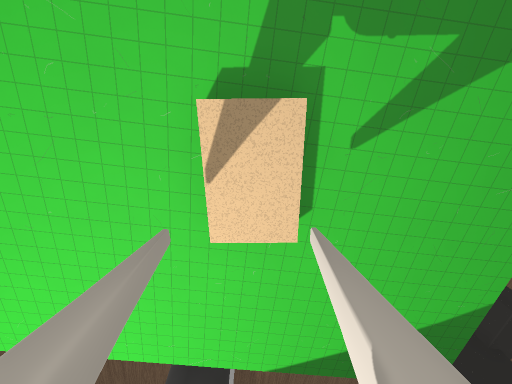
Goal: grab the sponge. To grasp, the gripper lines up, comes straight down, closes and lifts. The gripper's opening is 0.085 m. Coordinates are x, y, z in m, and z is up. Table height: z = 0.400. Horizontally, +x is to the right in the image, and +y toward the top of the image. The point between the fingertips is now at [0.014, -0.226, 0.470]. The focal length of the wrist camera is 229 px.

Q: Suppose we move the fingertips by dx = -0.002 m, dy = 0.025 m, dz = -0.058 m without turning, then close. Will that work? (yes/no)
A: no

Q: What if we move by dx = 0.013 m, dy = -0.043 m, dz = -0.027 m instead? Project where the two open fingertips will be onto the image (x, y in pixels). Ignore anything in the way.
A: [206, 263] and [314, 262]

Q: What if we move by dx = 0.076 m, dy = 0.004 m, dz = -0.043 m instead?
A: [287, 200] and [398, 199]

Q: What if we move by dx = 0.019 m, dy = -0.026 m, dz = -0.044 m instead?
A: [216, 232] and [319, 231]

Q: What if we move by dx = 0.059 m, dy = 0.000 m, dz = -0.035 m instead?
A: [264, 209] and [378, 208]

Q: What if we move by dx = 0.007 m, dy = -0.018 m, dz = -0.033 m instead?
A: [196, 231] and [307, 230]

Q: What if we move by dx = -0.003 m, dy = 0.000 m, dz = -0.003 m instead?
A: [166, 232] and [303, 230]

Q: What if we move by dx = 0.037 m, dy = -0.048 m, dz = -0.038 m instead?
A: [238, 259] and [340, 258]
